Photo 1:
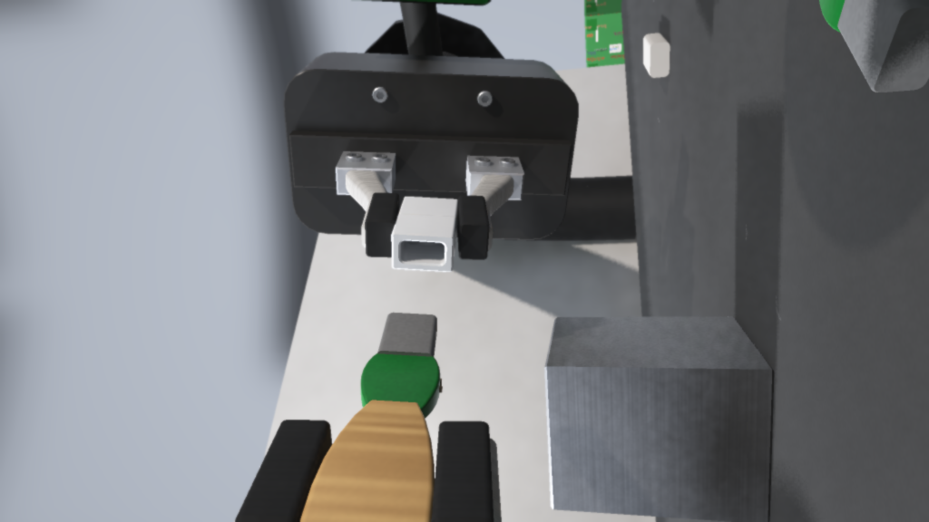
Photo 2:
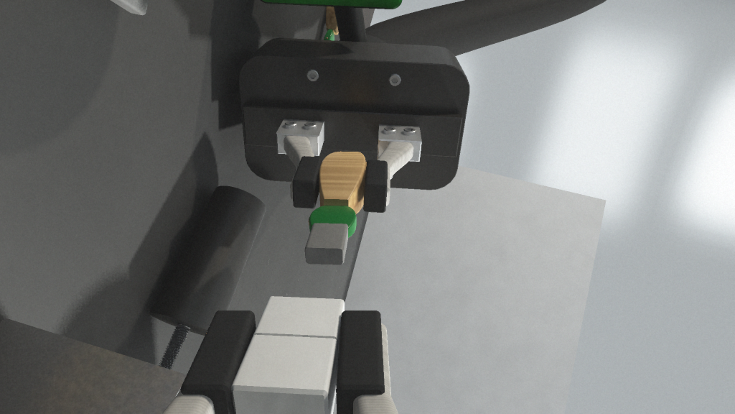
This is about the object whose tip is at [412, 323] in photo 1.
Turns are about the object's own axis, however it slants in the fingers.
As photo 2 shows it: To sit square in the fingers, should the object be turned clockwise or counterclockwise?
Clockwise
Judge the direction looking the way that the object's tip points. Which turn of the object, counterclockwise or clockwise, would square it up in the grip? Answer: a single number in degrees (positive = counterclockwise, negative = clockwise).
3
